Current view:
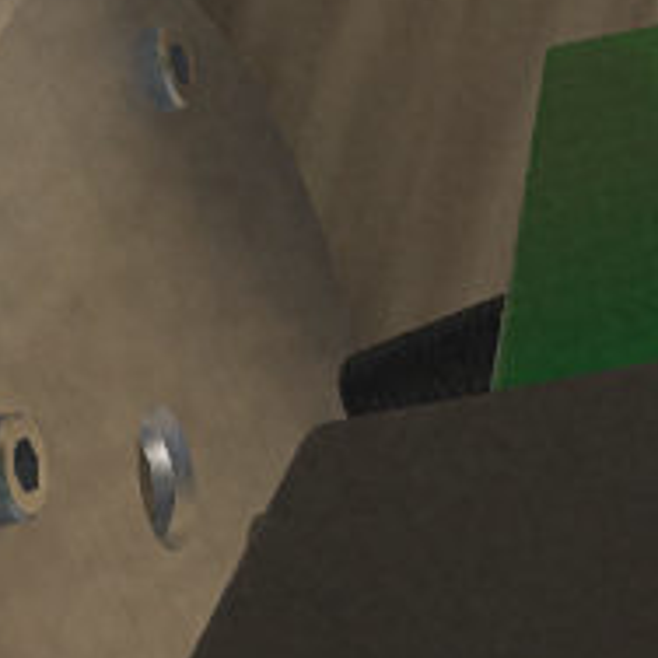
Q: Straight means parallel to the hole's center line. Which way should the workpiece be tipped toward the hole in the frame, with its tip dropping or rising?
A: rising

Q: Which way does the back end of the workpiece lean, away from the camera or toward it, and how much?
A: Toward the camera, 21 degrees.

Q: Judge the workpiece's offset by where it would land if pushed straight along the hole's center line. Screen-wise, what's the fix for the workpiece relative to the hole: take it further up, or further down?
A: Take it further down on the screen.

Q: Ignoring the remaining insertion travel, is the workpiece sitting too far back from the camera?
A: No.

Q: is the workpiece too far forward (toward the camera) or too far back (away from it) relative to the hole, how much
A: too far forward, 2.1 mm

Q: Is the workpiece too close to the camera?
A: Yes.
